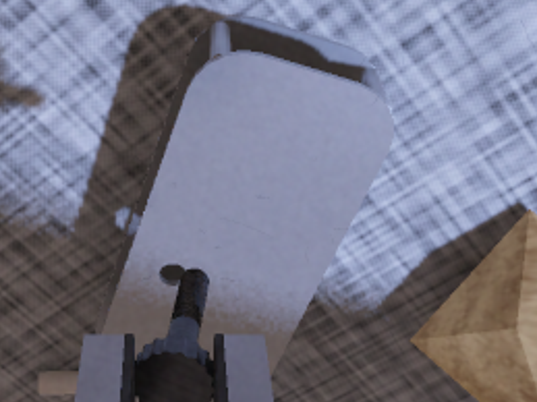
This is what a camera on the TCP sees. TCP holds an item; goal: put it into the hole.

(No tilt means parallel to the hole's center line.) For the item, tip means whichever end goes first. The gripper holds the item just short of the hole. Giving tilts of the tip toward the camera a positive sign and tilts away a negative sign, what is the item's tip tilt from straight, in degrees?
-8°

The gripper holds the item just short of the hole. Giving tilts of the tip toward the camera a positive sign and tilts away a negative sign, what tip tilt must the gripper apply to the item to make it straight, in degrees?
+8°

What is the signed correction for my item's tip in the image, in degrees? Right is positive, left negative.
-6°

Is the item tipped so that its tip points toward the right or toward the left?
Its tip points toward the right.

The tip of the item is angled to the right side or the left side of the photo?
It is angled to the right side.

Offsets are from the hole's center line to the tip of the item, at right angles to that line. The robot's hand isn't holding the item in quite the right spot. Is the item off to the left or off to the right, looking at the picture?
It's off to the right.

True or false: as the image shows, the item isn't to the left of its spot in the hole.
True

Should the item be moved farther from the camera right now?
Yes

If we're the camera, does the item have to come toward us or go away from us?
away from us

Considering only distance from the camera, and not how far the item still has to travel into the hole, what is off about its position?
It is too close to the camera
